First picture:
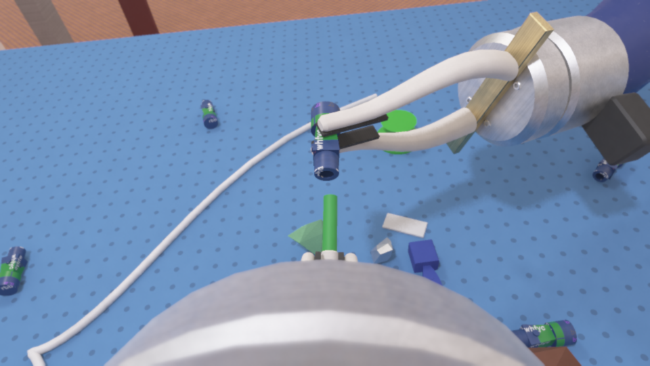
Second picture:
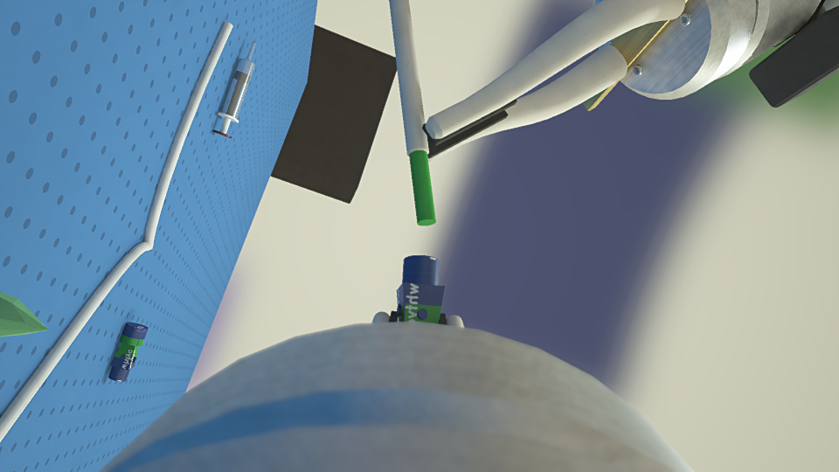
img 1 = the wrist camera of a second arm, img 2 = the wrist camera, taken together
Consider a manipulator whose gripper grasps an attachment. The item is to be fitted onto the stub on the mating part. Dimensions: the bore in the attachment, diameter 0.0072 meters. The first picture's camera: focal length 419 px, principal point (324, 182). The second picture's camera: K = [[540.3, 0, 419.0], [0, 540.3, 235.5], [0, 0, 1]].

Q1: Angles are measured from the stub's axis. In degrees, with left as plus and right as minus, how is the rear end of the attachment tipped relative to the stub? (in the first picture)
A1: +2°

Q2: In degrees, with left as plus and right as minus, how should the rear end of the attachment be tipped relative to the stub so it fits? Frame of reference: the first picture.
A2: -2°

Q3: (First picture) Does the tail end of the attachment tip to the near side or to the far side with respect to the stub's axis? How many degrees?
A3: 9° to the far side

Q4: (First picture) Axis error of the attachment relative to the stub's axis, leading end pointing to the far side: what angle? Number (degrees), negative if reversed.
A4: -9

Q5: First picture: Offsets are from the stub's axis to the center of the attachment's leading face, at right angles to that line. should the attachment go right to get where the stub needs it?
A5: yes

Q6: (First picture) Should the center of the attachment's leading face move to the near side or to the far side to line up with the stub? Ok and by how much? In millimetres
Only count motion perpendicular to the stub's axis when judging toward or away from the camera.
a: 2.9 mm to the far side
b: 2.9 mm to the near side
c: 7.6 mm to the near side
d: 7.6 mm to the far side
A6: b

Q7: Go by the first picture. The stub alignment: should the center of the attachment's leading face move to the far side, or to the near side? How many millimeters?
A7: 2.9 mm to the near side
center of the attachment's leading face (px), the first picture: (326, 174)
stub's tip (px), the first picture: (330, 196)
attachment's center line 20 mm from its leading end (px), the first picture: (326, 141)
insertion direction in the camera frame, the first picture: [-0.02, 0.92, -0.39]
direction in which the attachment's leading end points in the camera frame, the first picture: [0.01, 0.85, -0.53]
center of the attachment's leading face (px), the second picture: (421, 259)
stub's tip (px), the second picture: (426, 222)
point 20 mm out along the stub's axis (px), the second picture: (433, 278)
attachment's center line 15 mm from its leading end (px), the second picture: (419, 303)
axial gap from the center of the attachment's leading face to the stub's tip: 12.6 mm
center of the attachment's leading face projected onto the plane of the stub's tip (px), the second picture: (417, 225)
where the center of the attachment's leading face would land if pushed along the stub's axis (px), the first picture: (326, 198)
